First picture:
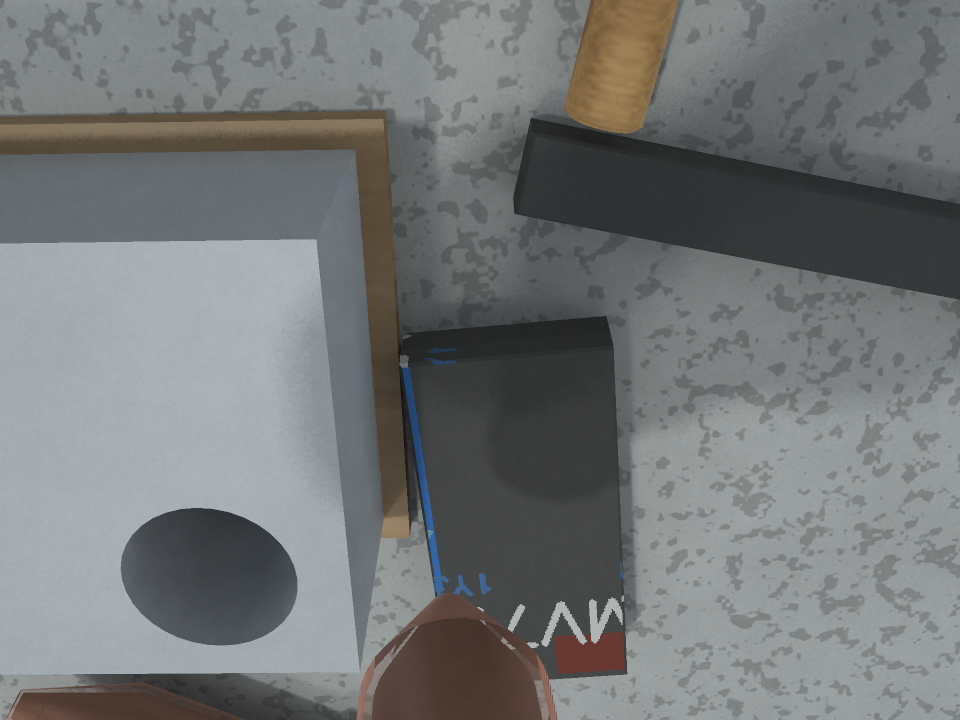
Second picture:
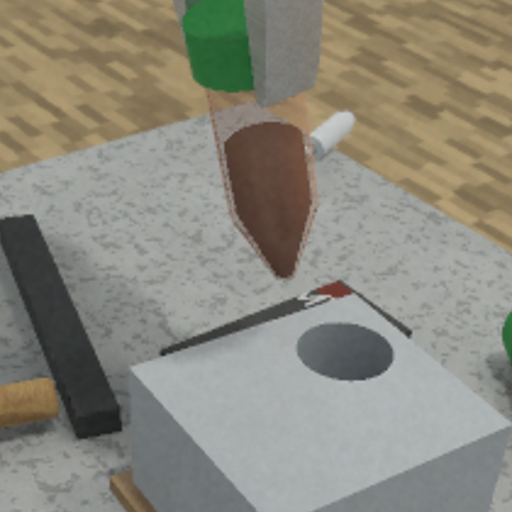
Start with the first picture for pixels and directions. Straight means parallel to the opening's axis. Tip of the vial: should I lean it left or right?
Right.
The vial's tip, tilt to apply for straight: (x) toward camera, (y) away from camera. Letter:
x
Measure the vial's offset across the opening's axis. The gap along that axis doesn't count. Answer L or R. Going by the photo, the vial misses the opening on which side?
R
